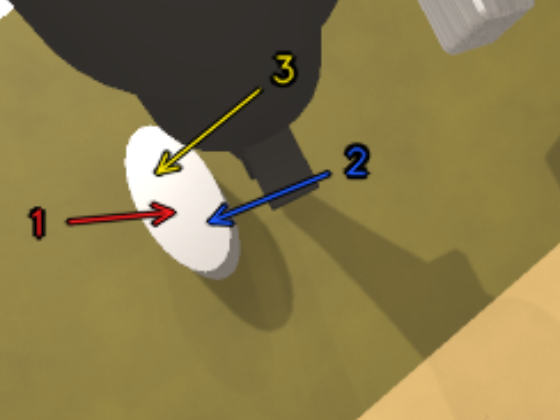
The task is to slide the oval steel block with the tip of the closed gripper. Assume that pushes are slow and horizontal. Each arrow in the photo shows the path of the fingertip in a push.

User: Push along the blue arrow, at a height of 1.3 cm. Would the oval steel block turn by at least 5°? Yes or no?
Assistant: Yes

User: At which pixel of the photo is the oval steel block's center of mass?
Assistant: [185, 206]

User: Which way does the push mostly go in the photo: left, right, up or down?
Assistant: left

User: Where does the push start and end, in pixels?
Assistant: From [327, 173] to [210, 221]
